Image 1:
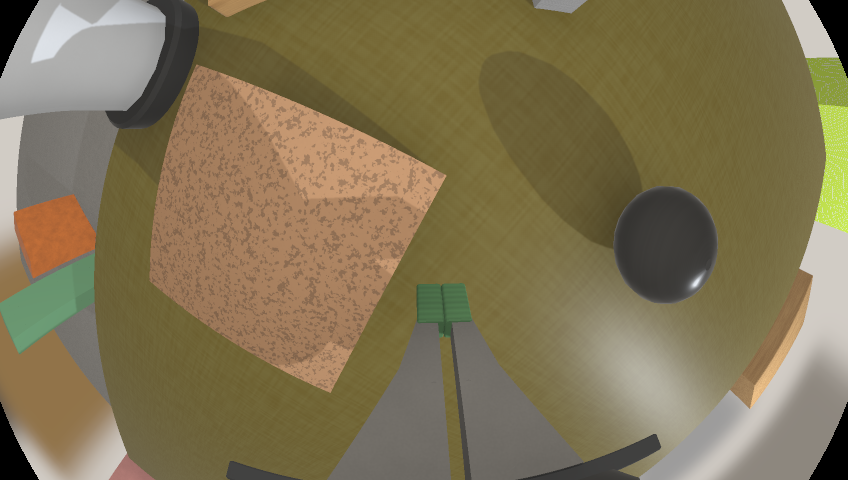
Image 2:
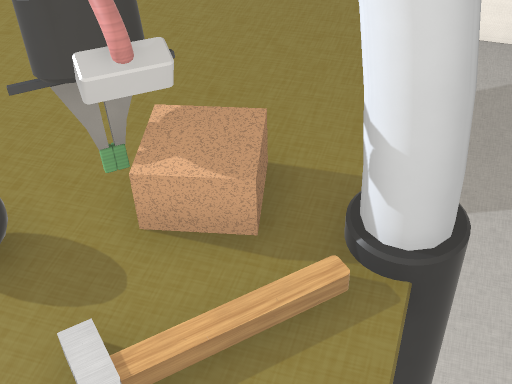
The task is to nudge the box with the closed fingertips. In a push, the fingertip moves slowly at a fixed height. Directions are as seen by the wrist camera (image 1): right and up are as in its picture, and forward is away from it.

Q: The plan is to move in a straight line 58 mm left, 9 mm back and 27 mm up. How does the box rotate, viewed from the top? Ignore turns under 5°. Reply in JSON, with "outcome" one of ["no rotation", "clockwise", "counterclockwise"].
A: {"outcome": "no rotation"}

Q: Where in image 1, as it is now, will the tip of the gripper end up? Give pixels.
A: (297, 227)

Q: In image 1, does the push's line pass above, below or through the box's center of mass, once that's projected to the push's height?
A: Through it
